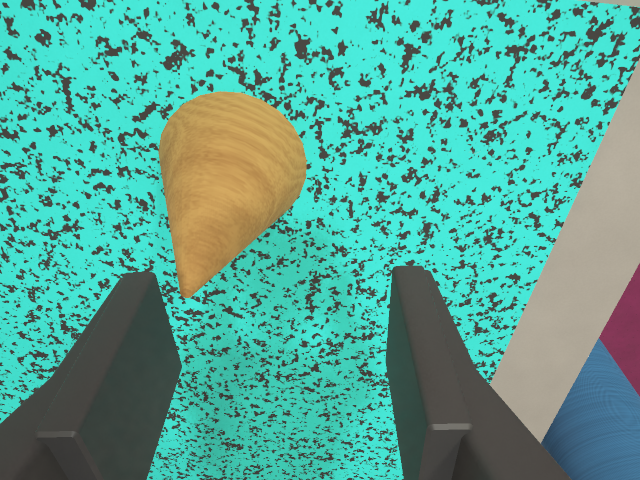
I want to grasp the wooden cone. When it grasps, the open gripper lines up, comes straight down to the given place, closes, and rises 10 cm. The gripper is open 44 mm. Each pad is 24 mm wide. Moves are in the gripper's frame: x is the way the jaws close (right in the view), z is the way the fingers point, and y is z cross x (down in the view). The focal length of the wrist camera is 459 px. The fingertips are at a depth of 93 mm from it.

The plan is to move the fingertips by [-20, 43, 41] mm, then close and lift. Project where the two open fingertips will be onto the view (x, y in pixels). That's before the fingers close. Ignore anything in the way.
[172, 331] and [305, 328]

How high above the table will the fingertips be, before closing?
46 mm

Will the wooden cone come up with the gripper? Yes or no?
No
